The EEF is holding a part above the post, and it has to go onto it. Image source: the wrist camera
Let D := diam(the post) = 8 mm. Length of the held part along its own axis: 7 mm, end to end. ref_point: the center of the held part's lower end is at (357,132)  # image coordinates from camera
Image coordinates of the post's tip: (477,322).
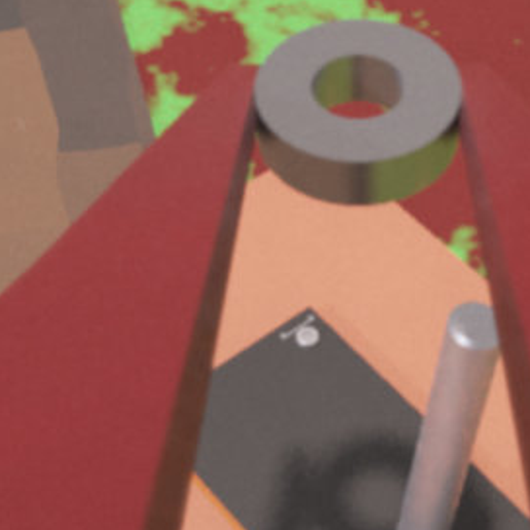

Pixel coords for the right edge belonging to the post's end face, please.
(502,327)
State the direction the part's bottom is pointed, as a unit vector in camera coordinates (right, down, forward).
[0.00, 0.76, 0.65]
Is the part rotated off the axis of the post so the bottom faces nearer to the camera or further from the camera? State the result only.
Further
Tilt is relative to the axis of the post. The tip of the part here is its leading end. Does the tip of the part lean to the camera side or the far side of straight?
It leans to the far side, by 2°.
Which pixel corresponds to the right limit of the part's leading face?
(457,146)
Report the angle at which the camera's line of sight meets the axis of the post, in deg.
39°
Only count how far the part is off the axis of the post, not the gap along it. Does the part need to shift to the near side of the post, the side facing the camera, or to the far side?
far
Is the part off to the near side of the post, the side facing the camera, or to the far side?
near
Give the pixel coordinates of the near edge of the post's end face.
(474,341)
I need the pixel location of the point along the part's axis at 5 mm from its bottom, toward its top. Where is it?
(357,101)
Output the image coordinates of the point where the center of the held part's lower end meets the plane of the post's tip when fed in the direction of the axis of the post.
(328,324)
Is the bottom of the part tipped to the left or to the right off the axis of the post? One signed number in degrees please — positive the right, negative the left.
6
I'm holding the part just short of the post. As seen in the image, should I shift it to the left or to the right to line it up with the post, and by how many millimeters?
To the right, 19.3 mm
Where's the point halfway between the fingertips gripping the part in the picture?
(357,83)
